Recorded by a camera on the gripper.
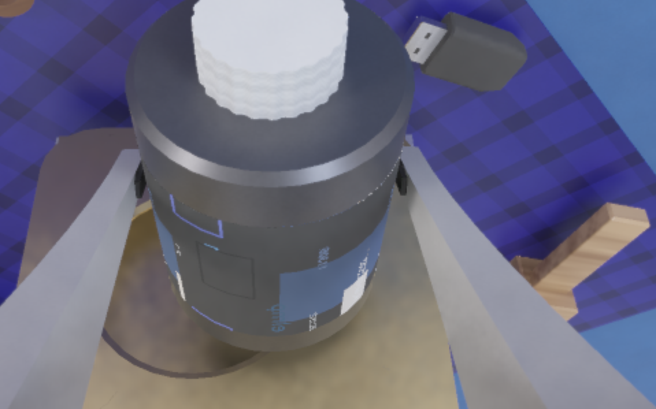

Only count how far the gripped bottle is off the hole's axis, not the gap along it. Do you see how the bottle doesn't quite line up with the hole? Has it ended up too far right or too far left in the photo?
It's ended up too far right.
